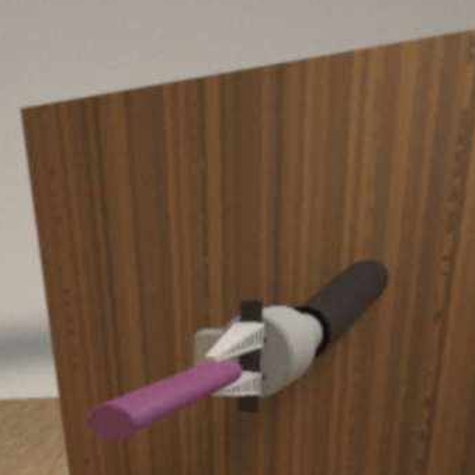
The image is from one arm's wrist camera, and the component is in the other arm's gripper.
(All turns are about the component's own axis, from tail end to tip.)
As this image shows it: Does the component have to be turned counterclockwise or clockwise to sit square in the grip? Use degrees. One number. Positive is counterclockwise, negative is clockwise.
-10
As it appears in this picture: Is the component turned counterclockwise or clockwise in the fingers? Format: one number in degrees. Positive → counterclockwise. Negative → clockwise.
10
